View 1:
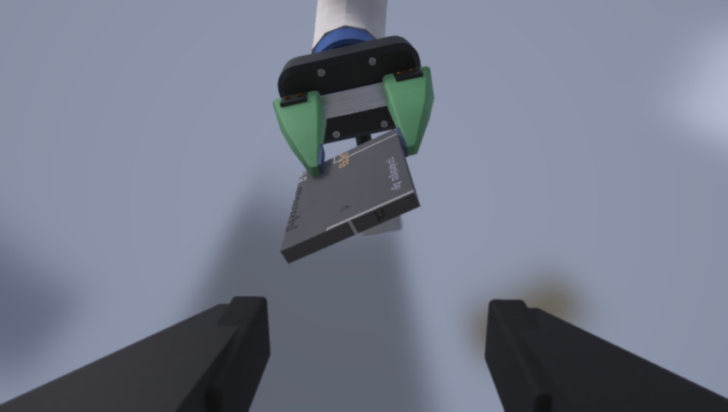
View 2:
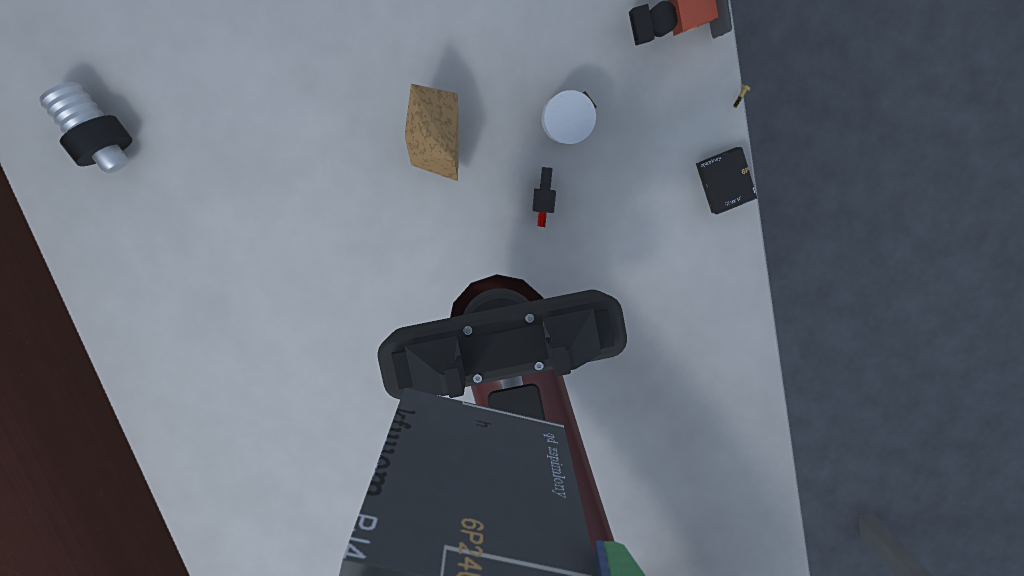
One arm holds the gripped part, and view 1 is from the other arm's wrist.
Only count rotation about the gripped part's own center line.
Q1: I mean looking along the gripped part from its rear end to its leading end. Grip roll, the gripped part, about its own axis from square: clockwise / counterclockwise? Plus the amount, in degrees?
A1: 14° clockwise

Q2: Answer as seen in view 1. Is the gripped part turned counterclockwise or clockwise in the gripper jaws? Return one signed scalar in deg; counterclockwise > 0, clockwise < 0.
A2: 14

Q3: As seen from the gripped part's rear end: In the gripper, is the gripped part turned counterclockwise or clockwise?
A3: clockwise

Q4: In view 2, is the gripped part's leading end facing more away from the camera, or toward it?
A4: away

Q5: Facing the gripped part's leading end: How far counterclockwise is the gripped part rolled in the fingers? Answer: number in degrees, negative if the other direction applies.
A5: 14
